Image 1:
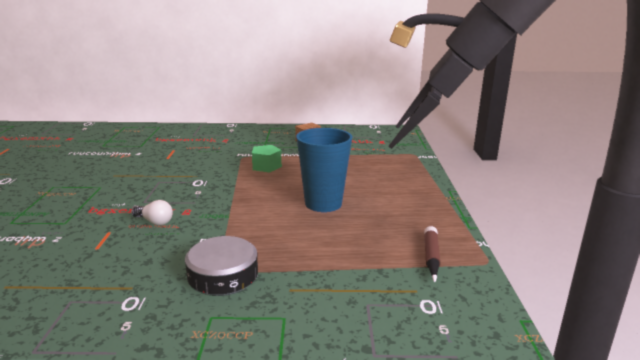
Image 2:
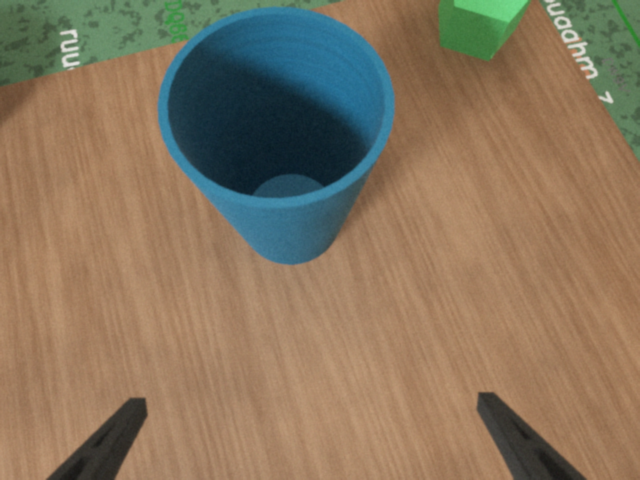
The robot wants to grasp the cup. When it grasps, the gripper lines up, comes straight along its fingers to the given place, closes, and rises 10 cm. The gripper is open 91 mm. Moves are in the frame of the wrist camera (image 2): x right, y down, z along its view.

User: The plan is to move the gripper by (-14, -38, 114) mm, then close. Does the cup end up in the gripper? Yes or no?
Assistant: No
